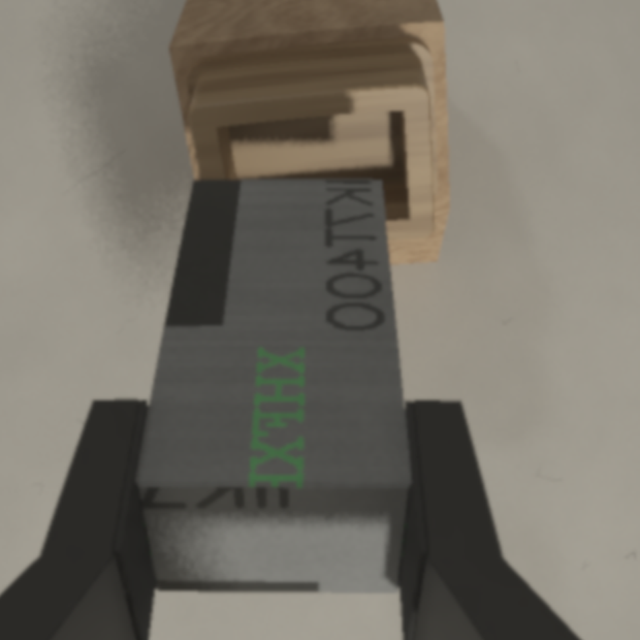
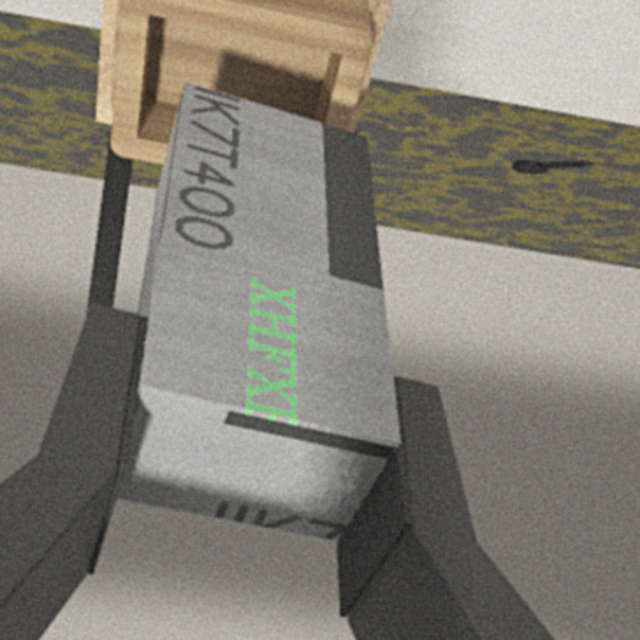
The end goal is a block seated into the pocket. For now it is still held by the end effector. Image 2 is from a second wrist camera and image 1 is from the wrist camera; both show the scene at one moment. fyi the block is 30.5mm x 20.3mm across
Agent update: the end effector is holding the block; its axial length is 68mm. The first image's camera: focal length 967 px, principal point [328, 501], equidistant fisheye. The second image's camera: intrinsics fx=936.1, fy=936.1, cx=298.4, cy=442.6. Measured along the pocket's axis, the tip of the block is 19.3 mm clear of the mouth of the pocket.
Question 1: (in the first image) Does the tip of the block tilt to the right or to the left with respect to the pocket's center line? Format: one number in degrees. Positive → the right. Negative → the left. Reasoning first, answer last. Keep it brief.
Tip at [287, 229]
50 mm back along its center line: [278, 436]
If it were straight, that would be at [278, 436]
The difference has a component of 0.0 px to the left
At about 7.71 px/mm, that's 0.0 / 7.71 = 0.0 mm
Its back end leans asin(0.0 / 50) = 0° that way
=> 0
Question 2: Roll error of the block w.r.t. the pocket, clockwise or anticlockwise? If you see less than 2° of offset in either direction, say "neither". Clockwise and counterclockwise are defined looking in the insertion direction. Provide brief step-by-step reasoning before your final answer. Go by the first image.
Across its tip, its midline runs from [197, 230] to [378, 230]
Matched to the pocket, that would run from [198, 238] to [378, 222]
So it's rolled about 6° clockwise
=> Clockwise
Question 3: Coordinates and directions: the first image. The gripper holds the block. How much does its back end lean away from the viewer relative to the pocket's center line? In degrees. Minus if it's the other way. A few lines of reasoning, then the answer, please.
Tip at [287, 229]
50 mm back along its center line: [278, 436]
If it were straight, that would be at [278, 436]
The difference has a component of 0.0 px toward the viewer
At about 5.5 px/mm, that's 0.0 / 5.5 = 0.0 mm
Its back end leans asin(0.0 / 50) = 0° that way
=> 0
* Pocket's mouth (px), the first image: [316, 173]
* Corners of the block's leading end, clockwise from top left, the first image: [193, 178], [381, 178], [375, 279], [201, 278]
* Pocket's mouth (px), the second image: [236, 97]
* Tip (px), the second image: [260, 162]
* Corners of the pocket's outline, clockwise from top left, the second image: [148, 14], [342, 54], [312, 170], [136, 138]
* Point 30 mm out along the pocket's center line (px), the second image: [229, 192]
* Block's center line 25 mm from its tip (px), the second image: [256, 253]
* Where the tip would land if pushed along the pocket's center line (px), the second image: [262, 104]
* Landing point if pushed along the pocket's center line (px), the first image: [290, 174]
